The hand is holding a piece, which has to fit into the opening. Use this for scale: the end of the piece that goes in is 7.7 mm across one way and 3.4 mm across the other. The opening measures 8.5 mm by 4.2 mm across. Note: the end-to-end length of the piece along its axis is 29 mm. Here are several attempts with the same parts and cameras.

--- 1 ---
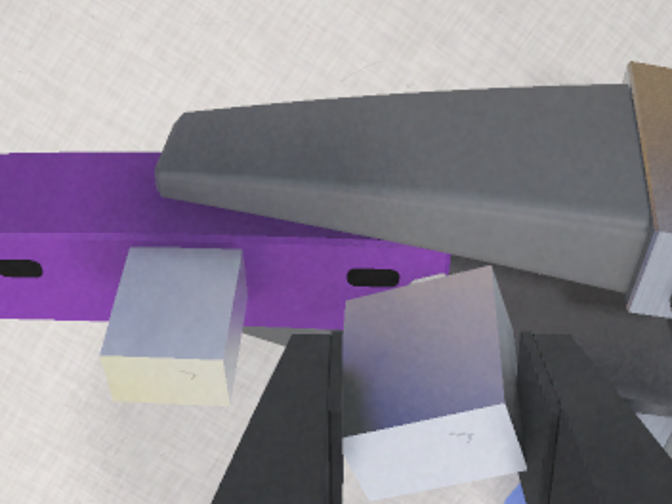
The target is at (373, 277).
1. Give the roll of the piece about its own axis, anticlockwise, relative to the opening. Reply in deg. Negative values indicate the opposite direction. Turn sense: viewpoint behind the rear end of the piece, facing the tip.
21

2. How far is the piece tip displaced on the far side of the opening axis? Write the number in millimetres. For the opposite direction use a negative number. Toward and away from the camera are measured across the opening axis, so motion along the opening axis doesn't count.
-22

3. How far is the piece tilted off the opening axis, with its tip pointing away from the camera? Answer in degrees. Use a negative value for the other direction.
7

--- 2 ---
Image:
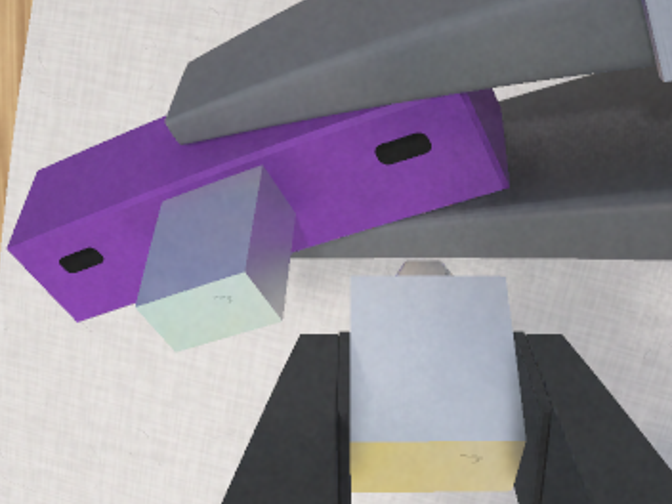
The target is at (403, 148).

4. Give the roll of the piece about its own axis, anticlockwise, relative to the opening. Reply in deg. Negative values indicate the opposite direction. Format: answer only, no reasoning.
-25

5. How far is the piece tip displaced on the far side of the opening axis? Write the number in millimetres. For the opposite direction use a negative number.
-3

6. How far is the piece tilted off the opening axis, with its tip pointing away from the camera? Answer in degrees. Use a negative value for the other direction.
-3

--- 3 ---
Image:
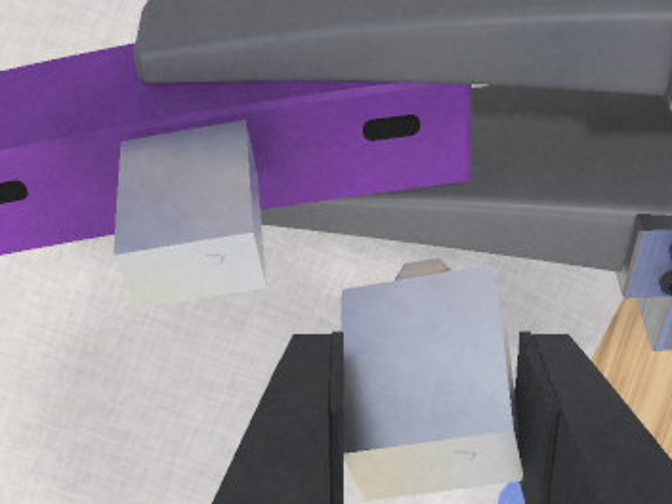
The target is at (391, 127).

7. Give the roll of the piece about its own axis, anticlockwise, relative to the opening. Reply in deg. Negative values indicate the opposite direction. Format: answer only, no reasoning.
10

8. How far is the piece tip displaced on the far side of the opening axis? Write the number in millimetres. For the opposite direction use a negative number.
-1

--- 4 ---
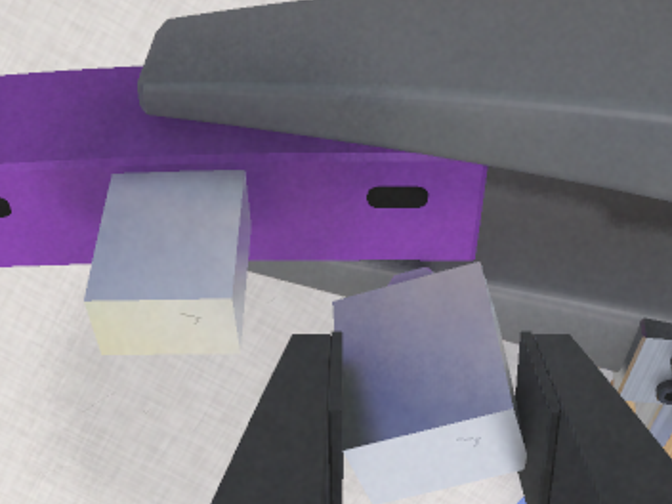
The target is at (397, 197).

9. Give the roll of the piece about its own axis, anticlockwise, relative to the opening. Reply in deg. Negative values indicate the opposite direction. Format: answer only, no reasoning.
17

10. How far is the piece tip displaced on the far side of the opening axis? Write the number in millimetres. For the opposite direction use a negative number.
-1

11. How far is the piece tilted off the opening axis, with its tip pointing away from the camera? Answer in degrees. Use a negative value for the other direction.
6
